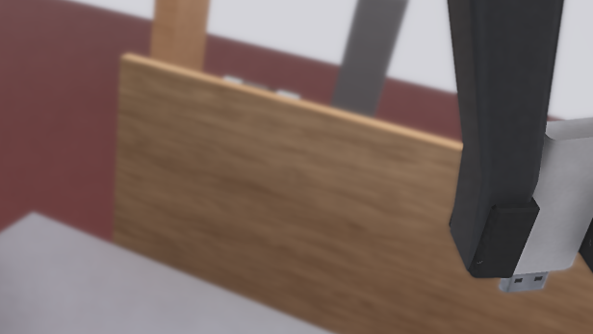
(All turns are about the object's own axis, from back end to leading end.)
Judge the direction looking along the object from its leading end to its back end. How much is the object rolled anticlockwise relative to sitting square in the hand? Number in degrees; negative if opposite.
-5

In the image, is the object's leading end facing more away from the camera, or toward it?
away
